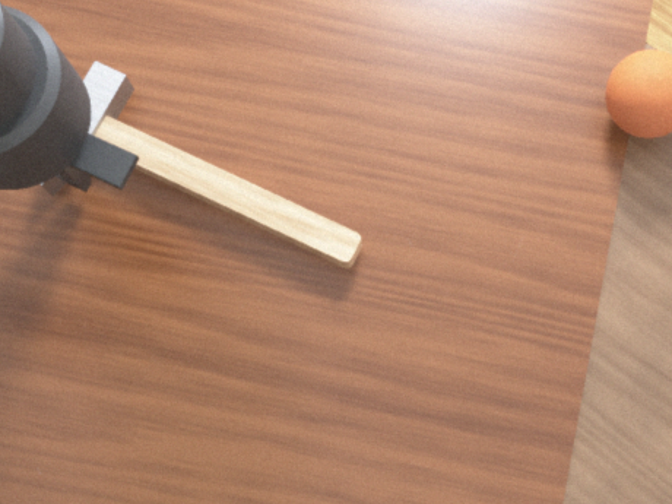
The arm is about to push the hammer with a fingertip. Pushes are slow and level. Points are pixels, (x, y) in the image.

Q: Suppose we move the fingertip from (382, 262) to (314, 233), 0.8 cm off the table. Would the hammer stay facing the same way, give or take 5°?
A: Yes
